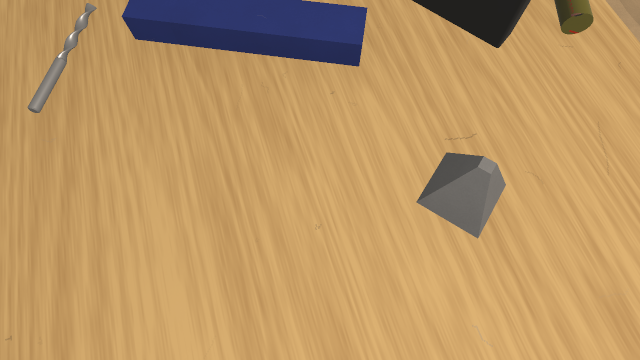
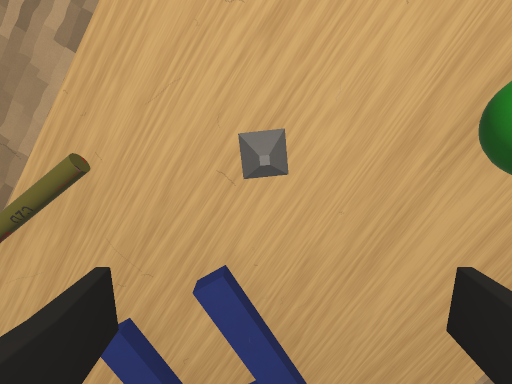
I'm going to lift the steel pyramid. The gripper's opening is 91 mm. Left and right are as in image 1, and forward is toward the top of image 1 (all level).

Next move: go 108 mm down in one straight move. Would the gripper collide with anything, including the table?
No
